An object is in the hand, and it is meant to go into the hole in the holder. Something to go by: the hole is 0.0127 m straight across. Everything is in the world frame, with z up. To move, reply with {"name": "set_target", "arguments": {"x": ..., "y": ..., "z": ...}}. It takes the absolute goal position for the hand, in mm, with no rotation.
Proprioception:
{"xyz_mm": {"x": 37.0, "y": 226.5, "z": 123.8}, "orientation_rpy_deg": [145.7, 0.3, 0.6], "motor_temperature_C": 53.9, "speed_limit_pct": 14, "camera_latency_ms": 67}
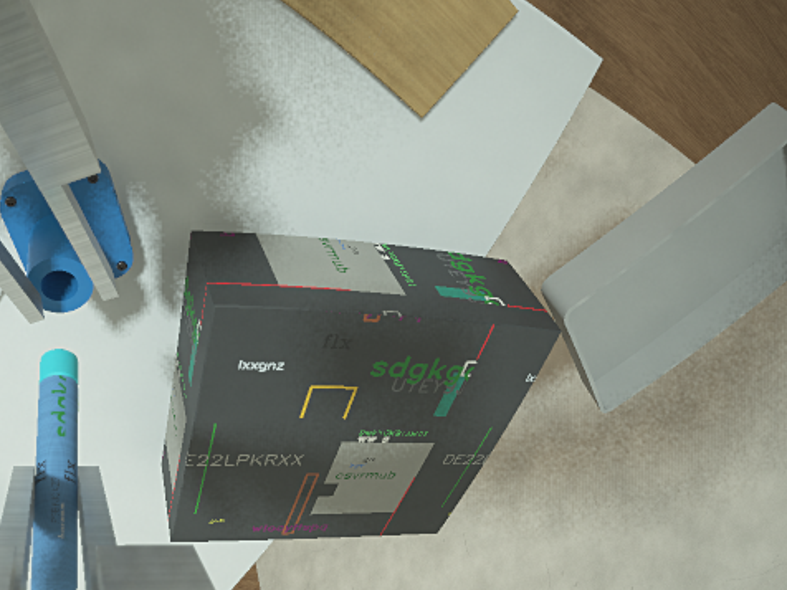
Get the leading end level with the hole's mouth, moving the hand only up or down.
{"name": "set_target", "arguments": {"x": 37.0, "y": 226.5, "z": 80.9}}

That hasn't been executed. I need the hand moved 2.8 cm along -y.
{"name": "set_target", "arguments": {"x": 37.0, "y": 198.5, "z": 123.8}}

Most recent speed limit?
14%
